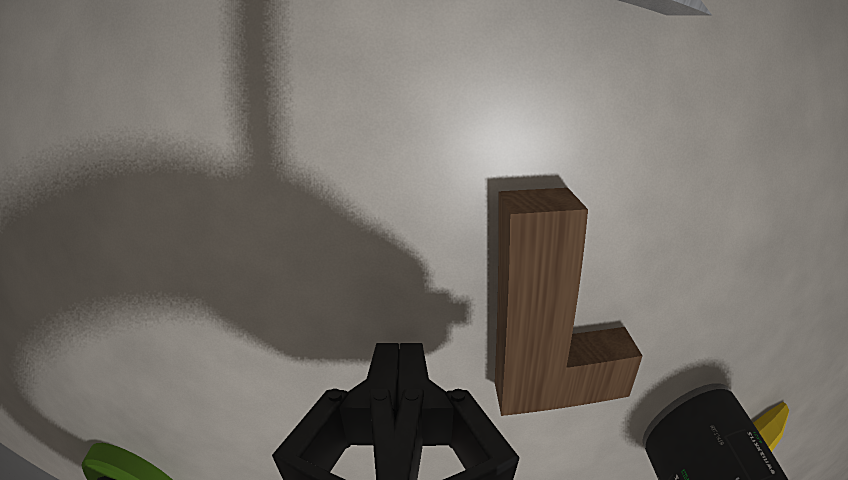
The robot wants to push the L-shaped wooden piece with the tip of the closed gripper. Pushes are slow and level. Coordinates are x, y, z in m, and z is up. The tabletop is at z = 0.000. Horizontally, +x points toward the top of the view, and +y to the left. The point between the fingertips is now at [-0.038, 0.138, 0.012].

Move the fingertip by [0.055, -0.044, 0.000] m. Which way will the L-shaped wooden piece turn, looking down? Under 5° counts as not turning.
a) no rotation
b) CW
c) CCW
b
